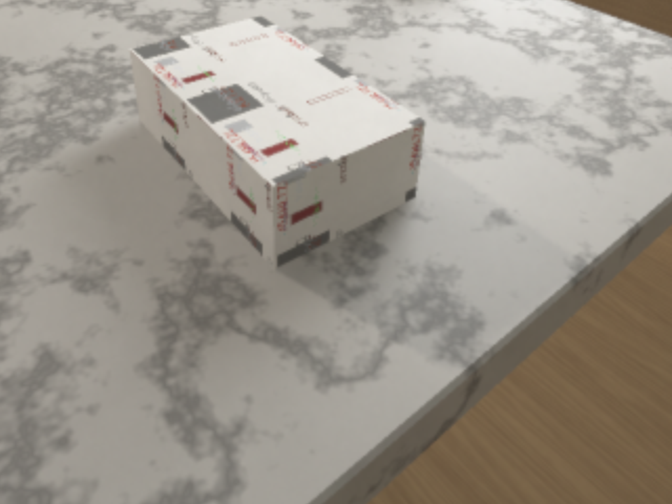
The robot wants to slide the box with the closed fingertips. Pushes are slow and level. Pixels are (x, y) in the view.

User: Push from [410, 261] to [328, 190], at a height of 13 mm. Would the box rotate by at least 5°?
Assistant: No
